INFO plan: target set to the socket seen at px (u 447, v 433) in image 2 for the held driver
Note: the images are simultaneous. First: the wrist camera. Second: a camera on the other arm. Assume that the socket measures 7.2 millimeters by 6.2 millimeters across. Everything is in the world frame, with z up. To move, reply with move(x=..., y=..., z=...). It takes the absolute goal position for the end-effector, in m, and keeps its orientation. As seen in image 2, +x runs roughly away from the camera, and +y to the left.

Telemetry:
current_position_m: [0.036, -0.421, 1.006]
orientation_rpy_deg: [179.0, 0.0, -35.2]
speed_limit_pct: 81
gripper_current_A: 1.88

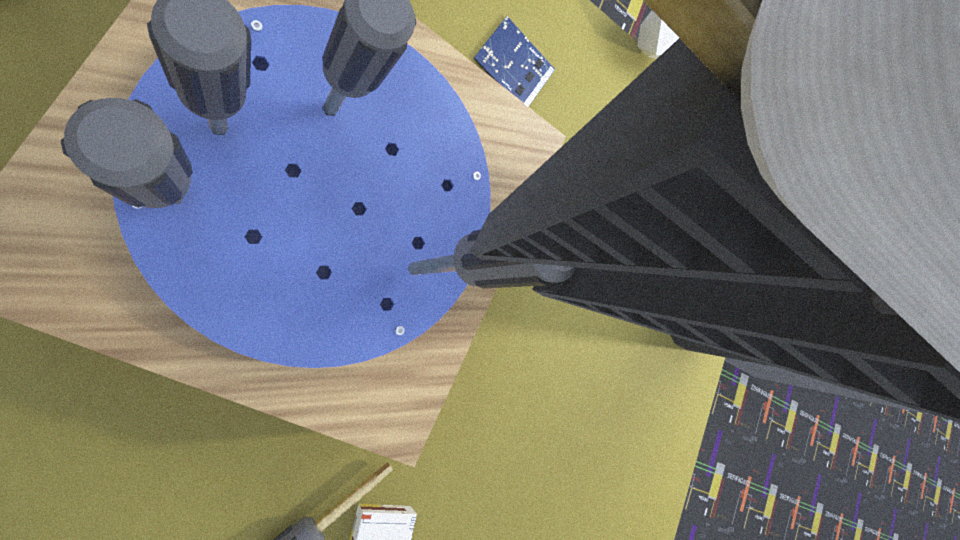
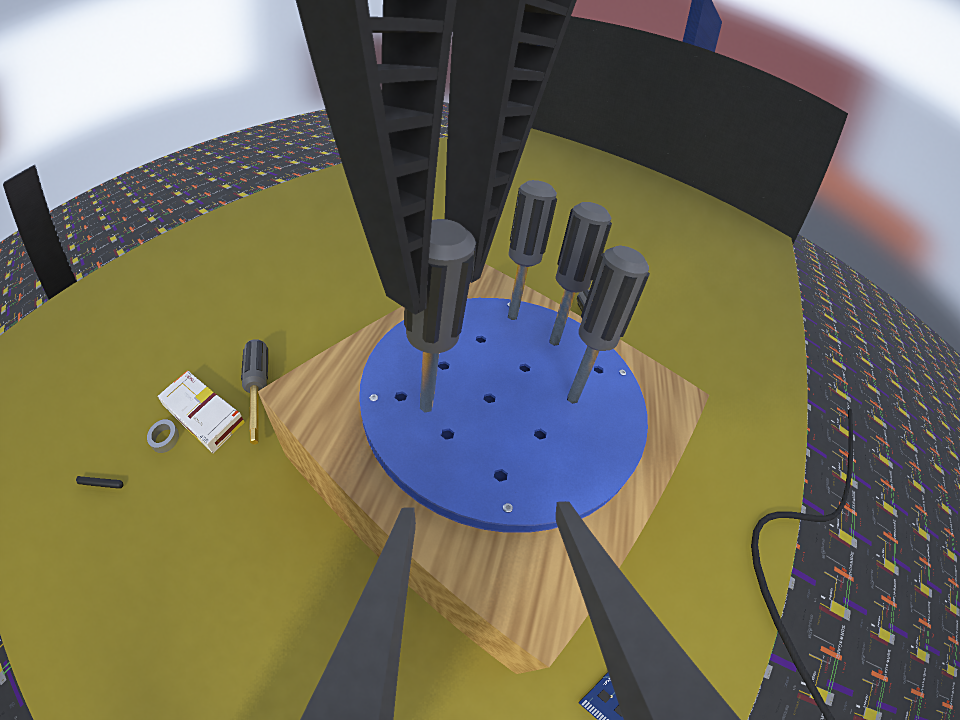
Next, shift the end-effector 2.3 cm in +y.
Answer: move(x=0.036, y=-0.398, z=1.006)

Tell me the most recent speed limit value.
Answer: 81%
